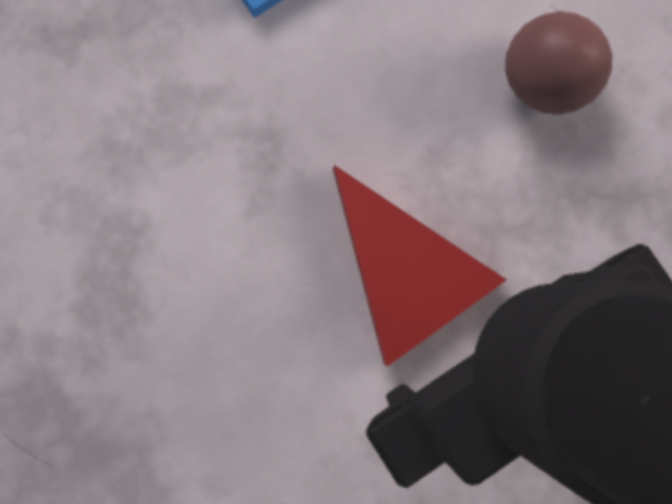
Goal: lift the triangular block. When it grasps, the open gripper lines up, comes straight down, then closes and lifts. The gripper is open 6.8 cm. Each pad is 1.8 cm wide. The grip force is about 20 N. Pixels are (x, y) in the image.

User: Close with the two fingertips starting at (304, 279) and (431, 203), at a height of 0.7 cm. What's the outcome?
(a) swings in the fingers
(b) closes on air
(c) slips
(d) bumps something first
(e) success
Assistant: e
